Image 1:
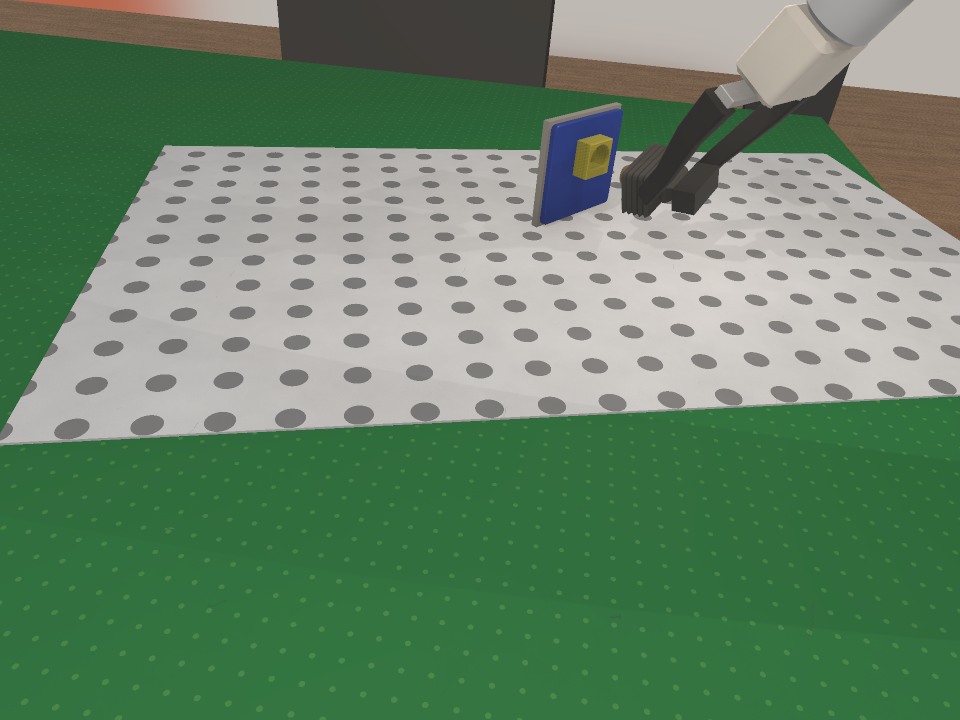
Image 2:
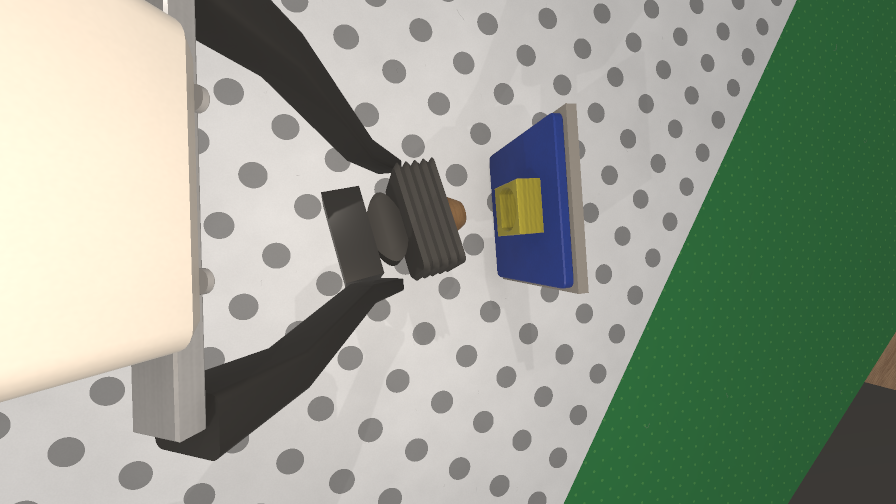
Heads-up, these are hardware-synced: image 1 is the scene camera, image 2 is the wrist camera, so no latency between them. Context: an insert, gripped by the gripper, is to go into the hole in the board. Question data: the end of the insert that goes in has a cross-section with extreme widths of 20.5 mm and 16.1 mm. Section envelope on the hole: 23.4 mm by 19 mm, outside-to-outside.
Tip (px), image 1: (623, 174)
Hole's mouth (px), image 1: (599, 159)
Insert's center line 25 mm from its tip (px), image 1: (654, 180)
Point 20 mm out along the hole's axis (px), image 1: (620, 167)
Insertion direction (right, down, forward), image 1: [-0.69, -0.46, 0.56]
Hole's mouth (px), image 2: (506, 209)
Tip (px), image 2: (460, 213)
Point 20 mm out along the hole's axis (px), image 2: (470, 211)
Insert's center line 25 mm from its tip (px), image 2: (415, 223)
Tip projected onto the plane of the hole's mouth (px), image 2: (502, 211)
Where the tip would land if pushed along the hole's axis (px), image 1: (598, 165)
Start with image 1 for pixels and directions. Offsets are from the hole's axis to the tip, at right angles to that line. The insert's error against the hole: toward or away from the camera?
Away
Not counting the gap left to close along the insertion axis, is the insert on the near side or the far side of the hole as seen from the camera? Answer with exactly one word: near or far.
far
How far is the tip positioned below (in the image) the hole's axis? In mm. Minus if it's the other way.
+4.1
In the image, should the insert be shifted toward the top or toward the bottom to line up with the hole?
Toward the top
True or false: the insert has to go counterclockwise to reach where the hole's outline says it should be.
False.
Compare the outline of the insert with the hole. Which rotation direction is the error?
Counterclockwise
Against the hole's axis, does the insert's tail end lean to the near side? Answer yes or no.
No
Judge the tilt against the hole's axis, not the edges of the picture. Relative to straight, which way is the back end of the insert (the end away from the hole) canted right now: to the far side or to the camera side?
Far side
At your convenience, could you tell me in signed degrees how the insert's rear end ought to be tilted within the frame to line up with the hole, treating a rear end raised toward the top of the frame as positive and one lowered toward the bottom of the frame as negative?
-9°
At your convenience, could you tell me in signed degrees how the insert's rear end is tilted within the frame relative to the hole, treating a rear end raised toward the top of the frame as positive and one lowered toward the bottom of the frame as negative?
+9°
